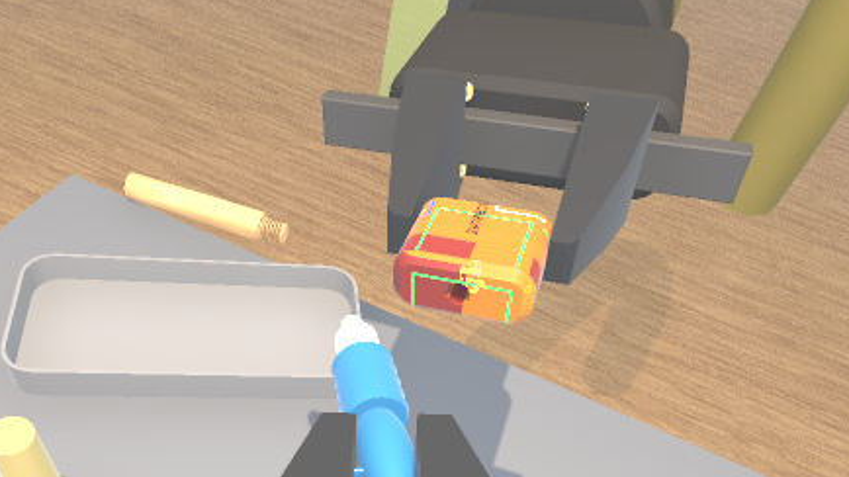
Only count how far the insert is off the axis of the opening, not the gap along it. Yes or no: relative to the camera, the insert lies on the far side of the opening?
Yes
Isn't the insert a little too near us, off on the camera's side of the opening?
No
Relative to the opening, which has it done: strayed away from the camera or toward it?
away
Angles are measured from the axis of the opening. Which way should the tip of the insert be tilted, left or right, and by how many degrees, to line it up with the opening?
Right, 23.6 degrees
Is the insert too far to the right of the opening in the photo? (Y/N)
N
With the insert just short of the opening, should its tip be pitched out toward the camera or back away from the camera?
Out toward the camera
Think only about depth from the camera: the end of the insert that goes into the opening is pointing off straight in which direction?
Away from the camera
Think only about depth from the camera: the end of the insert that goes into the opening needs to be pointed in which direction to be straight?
Toward the camera
